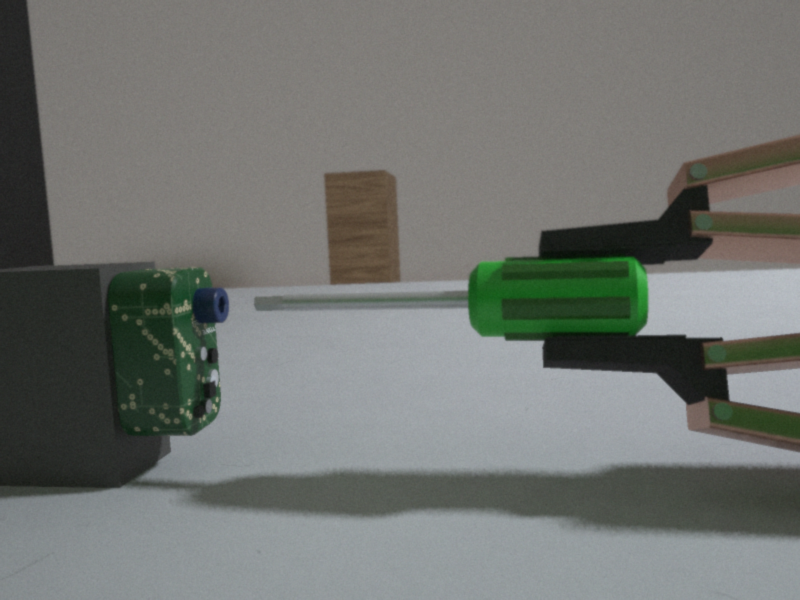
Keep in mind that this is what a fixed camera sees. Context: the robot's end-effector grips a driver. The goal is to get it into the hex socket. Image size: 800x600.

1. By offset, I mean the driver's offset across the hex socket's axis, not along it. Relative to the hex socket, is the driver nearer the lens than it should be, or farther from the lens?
Farther
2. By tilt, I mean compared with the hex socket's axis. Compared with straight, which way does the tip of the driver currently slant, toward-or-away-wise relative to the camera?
Away from the camera
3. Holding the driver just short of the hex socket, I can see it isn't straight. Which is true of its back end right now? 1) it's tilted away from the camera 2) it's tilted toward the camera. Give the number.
2
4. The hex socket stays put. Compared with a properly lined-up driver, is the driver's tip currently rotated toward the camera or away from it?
The tip is rotated 5° away from the camera.
